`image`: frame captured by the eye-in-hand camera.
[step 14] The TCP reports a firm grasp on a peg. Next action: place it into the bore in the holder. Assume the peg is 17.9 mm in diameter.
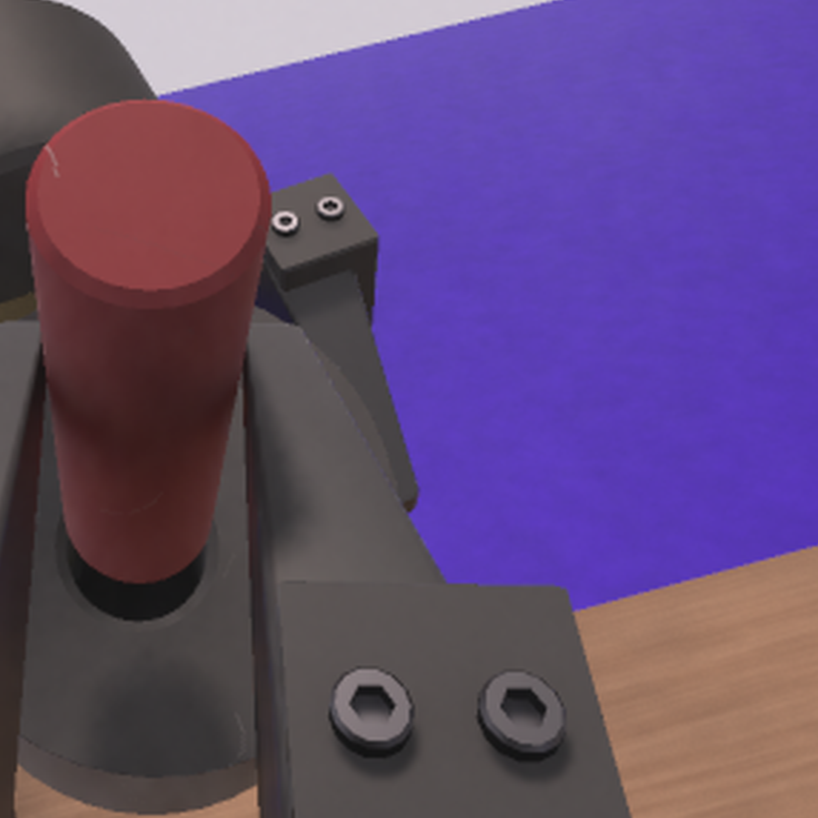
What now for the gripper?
It's lined up and straight, so guide it straight in.
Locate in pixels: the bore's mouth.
(137, 544)
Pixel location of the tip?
(138, 508)
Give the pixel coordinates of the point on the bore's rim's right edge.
(207, 547)
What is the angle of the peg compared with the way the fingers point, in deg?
72°
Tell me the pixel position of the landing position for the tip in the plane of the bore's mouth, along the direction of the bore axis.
(137, 544)
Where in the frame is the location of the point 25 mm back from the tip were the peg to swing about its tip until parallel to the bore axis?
(140, 430)
